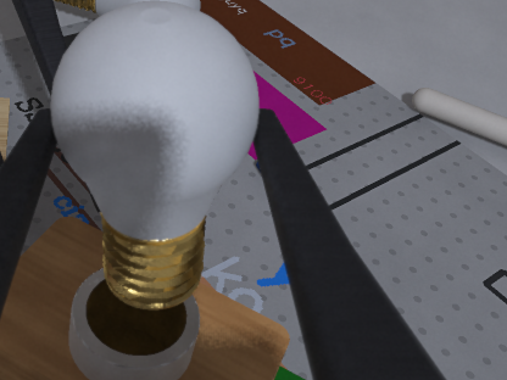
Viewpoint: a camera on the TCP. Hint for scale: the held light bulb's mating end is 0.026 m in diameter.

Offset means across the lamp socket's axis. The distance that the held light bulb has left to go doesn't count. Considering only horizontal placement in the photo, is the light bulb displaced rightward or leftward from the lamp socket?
It's displaced rightward.
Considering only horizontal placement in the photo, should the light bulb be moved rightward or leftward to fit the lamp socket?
It should be moved leftward.
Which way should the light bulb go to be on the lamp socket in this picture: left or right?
left
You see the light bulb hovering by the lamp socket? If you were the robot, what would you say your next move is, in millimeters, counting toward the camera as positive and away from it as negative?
+3 mm
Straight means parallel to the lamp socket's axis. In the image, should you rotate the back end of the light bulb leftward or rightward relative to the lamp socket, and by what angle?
Rightward, 7°
